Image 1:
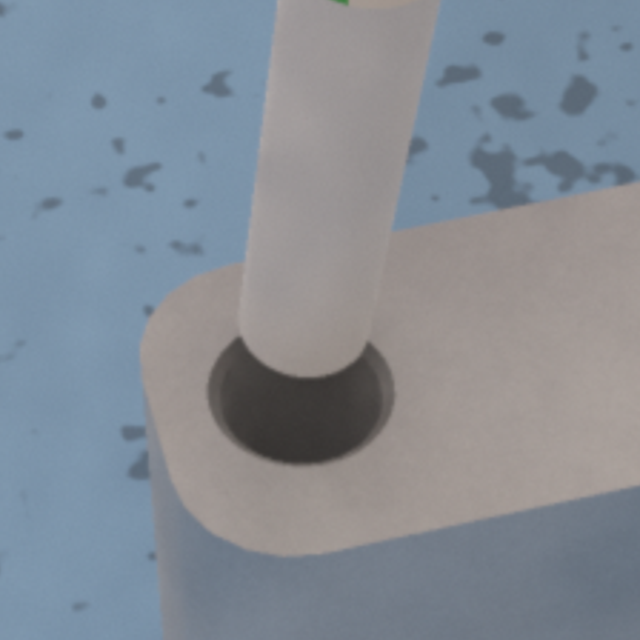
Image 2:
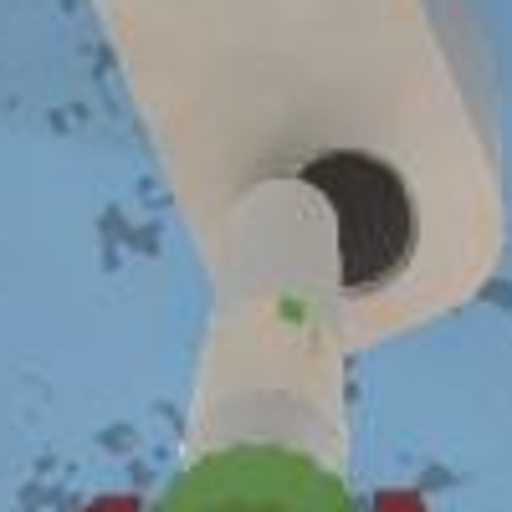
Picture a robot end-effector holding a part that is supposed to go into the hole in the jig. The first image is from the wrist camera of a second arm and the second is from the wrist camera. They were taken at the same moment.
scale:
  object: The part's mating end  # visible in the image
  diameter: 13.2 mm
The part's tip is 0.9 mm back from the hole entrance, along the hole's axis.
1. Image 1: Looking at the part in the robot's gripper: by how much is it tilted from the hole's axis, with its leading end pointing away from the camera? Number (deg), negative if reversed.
5
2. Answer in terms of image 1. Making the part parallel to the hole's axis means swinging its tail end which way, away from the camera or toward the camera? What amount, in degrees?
5° away
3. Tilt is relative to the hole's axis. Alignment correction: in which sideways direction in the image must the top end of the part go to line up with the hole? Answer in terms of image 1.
Left
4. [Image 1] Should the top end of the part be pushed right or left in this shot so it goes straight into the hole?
Left.
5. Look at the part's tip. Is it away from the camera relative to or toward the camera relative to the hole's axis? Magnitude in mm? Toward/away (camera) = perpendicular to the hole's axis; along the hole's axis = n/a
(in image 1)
7.3 mm away
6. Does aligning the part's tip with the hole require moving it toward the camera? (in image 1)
Yes
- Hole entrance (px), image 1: (300, 390)
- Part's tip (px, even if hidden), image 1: (303, 327)
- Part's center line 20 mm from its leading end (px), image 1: (323, 206)
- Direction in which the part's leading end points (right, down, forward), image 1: [-0.04, 0.57, 0.82]
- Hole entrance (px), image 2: (344, 223)
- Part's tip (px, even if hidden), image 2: (283, 232)
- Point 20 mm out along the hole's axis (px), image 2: (333, 283)
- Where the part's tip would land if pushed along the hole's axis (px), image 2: (284, 229)
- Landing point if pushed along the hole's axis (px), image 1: (303, 332)
